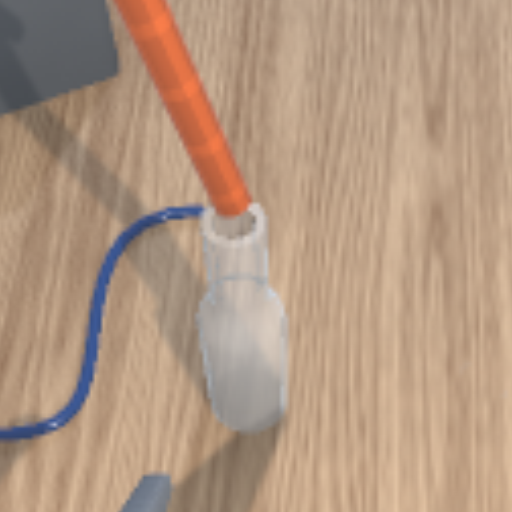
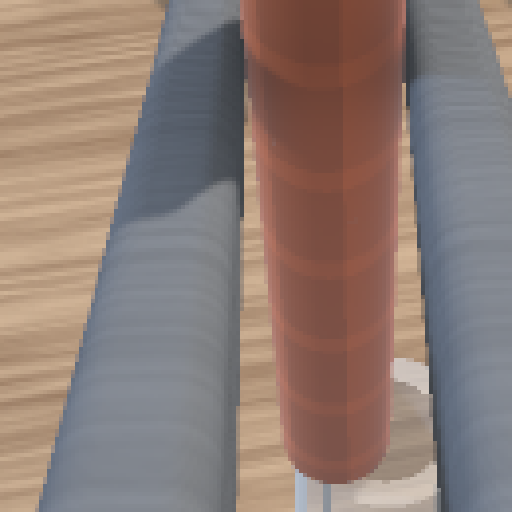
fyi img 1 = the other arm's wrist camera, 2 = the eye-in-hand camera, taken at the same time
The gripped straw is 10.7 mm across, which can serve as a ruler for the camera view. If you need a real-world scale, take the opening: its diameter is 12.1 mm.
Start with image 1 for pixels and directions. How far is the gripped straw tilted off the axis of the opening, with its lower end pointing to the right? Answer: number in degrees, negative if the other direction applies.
15.7
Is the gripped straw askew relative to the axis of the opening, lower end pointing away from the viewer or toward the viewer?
toward
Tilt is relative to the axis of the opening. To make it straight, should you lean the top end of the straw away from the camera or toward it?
toward
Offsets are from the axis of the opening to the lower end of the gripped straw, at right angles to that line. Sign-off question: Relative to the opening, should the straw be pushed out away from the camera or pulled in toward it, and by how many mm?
In toward the camera, 5 mm
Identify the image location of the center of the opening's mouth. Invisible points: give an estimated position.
[233, 221]
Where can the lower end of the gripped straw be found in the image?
[233, 203]
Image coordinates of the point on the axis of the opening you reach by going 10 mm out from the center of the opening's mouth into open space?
[231, 195]
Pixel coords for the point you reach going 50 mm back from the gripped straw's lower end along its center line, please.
[158, 39]
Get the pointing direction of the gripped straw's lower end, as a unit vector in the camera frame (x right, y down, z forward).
[0.24, 0.48, 0.84]
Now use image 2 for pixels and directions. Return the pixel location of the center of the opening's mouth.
[383, 429]
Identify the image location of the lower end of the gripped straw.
[335, 431]
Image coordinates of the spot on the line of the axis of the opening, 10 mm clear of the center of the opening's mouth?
[385, 368]
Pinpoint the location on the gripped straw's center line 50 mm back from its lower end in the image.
[329, 233]
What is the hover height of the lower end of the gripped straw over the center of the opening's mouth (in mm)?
2 mm
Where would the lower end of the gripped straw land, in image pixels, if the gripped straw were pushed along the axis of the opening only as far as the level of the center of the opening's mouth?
[335, 441]
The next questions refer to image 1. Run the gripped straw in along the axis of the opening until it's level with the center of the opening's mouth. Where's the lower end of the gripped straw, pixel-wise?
[233, 207]
